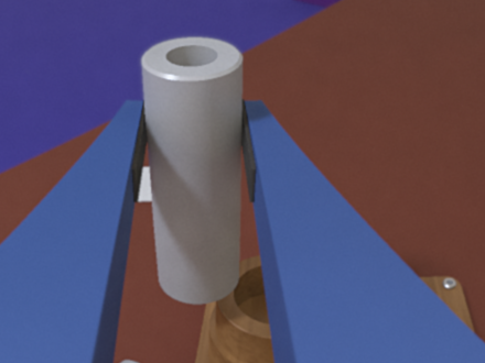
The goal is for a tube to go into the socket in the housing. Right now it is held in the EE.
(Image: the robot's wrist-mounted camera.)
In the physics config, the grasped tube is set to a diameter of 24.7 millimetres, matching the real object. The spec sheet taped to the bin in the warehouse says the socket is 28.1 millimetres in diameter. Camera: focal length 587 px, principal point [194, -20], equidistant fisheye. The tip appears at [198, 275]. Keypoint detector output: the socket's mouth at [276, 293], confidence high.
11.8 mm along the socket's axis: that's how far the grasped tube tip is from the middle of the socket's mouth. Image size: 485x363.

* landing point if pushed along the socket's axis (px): [198, 299]
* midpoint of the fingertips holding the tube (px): [193, 114]
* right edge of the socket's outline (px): [319, 293]
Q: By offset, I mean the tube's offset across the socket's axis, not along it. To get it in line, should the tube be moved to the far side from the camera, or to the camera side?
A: To the far side from the camera, 4.8 mm.
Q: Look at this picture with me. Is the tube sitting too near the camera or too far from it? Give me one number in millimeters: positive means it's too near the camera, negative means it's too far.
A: +4.8 mm
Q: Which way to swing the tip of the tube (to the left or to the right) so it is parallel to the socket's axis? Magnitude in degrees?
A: left, 1°
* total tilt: 2°
